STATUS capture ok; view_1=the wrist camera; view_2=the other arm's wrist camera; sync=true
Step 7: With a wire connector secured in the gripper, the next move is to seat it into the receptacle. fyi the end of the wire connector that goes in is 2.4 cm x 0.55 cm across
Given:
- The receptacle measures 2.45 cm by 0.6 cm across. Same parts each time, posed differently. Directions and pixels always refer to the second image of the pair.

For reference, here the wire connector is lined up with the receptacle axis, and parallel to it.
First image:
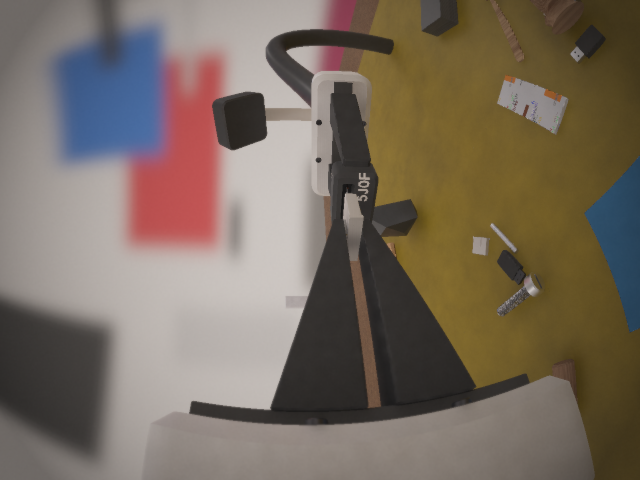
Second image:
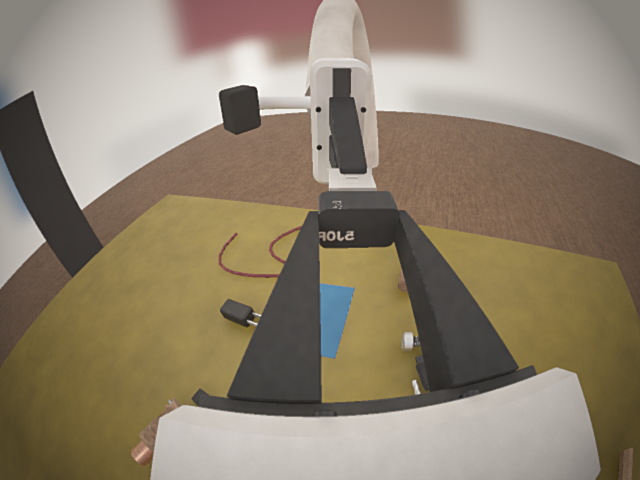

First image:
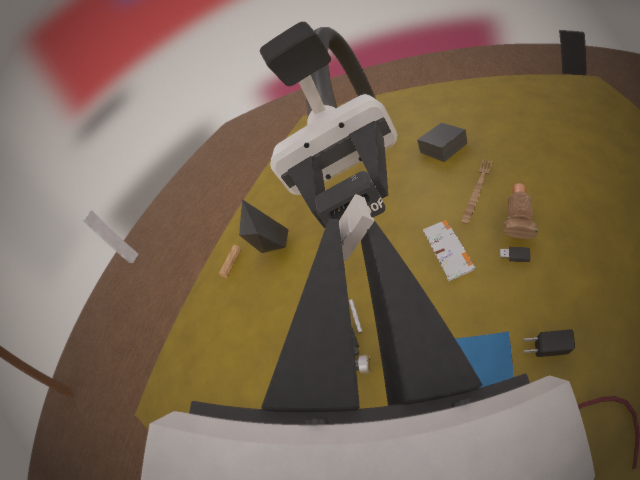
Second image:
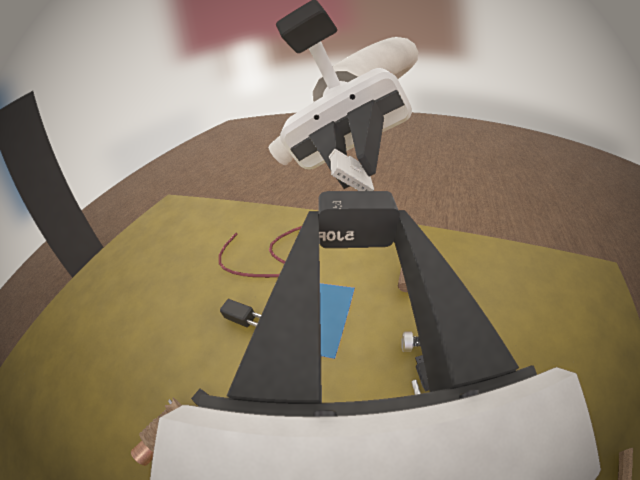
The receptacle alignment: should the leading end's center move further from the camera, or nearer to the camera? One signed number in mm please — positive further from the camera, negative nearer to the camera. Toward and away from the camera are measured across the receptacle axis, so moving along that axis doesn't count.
4

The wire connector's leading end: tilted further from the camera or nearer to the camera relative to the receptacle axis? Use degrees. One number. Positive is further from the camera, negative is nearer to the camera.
1.6

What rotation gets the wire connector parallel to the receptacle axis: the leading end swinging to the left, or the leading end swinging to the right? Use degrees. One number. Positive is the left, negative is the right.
-1.6

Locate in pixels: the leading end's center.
(353, 182)

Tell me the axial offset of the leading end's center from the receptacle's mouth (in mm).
12 mm

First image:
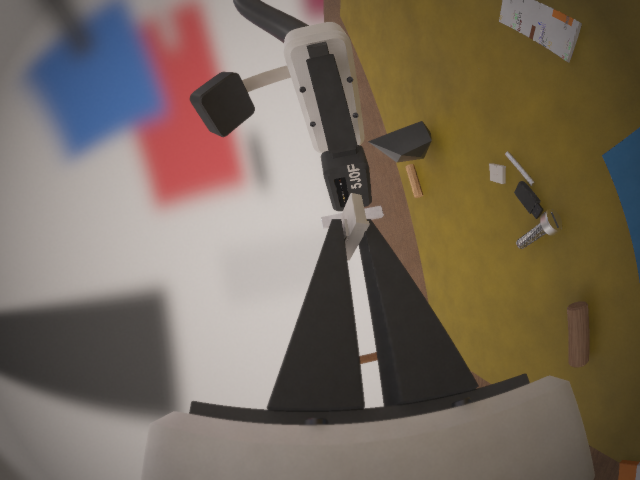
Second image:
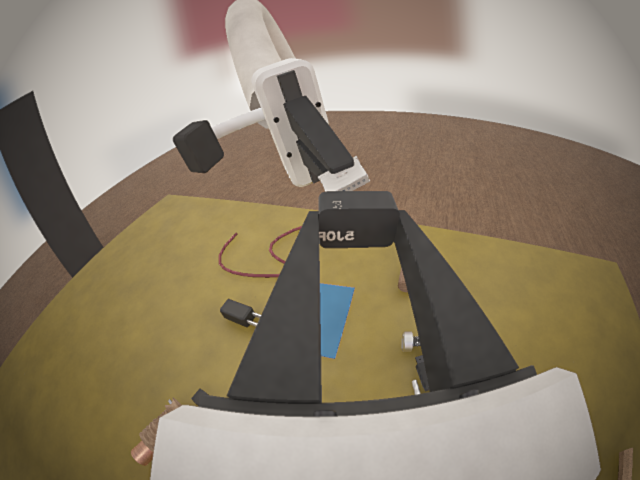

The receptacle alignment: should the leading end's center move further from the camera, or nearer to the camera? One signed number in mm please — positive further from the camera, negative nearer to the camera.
-1

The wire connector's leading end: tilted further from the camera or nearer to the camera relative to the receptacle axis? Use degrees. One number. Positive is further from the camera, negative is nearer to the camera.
3.8

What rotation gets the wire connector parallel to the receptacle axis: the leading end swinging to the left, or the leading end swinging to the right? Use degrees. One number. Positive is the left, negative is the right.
10.0

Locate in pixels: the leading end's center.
(348, 188)

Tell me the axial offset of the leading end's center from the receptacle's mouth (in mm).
14 mm
